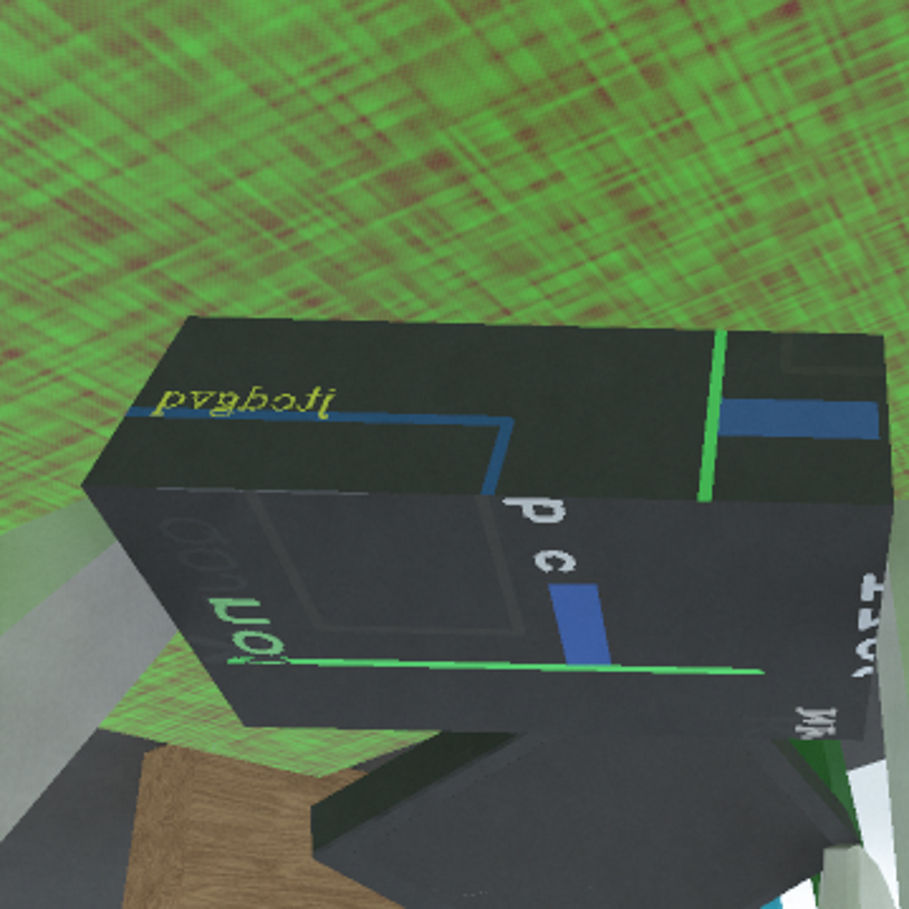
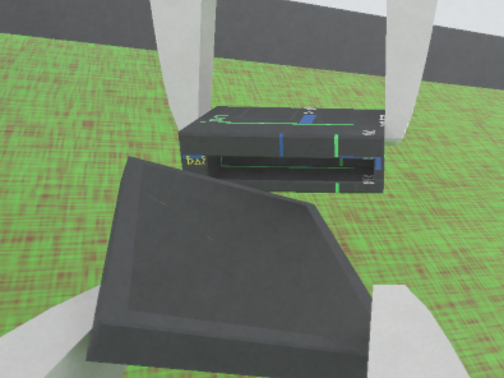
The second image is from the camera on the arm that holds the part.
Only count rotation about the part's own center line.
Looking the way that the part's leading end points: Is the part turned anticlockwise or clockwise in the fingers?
clockwise

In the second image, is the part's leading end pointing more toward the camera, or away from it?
away
